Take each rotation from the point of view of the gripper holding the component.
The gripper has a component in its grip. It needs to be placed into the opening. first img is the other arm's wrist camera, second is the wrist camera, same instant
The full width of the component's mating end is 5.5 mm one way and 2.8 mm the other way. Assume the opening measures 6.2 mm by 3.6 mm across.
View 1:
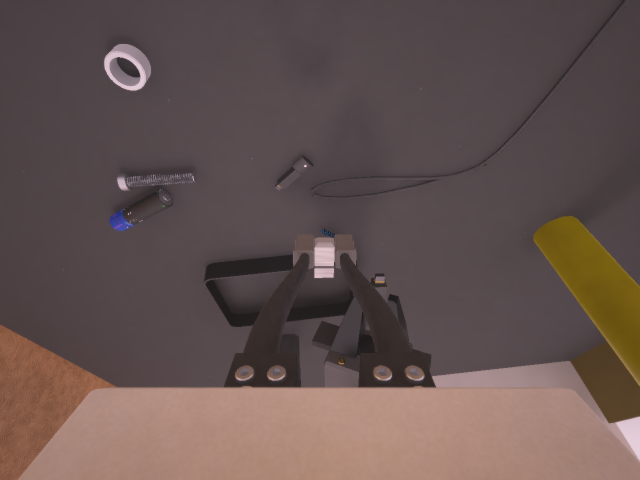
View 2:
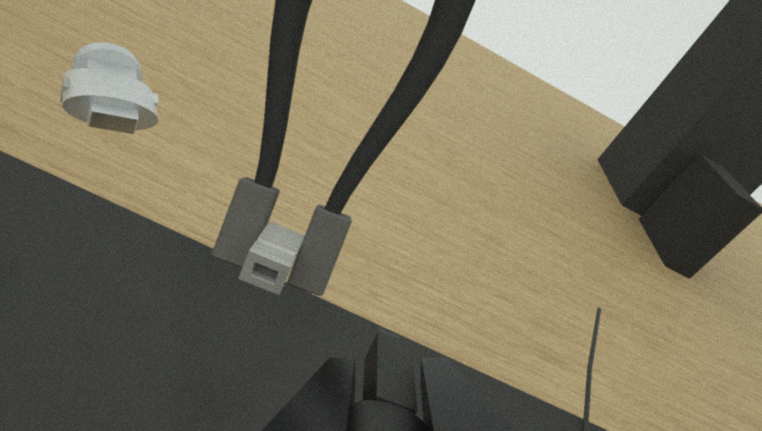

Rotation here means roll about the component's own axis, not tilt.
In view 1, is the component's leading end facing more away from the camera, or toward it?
toward
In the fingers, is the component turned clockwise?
yes
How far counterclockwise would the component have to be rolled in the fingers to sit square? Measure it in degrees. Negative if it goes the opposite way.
+23
